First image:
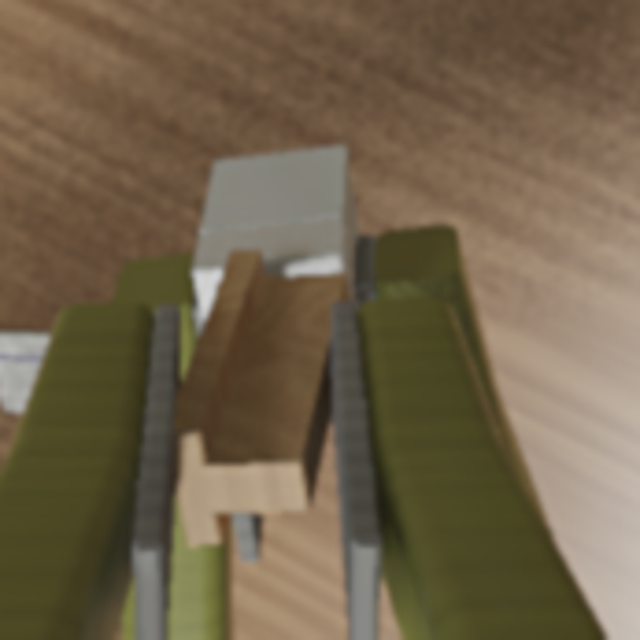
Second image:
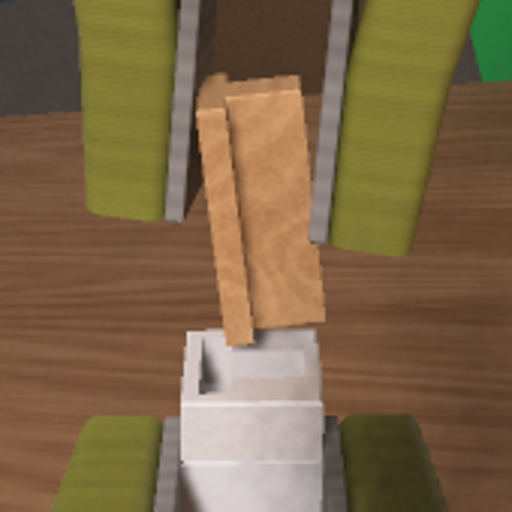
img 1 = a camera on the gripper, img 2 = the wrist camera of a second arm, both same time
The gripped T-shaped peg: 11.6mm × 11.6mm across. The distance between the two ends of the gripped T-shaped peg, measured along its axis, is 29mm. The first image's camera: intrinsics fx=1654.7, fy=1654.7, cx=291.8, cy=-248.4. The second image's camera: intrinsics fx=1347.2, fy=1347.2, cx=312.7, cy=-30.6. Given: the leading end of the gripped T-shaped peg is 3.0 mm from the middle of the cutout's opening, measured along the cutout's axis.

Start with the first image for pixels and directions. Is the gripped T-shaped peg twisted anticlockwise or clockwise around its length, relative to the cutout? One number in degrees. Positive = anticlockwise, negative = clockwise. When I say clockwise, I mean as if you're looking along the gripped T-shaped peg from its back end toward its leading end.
0
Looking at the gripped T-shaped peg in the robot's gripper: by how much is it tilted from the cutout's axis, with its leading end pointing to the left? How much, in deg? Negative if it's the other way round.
-6
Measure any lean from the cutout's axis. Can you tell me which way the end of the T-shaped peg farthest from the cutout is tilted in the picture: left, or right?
Left
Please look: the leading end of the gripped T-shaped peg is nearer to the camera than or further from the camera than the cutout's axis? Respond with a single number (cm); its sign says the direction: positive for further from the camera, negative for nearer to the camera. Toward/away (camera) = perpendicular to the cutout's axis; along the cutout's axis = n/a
-0.6
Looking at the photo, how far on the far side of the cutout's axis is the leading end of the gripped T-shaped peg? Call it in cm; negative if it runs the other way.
-0.6
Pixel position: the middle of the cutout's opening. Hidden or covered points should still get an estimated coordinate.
[278, 327]
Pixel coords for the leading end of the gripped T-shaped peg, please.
[295, 295]
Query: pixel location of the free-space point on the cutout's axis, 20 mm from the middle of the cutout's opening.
[265, 451]
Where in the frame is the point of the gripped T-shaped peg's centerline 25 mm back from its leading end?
[248, 457]
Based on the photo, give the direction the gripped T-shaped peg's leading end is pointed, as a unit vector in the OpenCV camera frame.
[0.17, -0.26, 0.95]
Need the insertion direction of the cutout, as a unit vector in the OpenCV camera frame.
[0.05, -0.24, 0.97]
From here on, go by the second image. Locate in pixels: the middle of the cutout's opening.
[252, 364]
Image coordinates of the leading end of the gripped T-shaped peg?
[276, 317]
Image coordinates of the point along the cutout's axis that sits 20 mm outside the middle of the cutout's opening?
[253, 204]
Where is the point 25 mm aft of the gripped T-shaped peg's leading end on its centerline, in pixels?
[253, 120]
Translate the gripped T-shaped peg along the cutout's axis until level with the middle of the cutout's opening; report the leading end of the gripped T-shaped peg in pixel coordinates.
[276, 339]
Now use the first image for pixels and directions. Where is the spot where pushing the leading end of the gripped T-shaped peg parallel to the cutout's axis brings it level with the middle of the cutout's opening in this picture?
[296, 279]
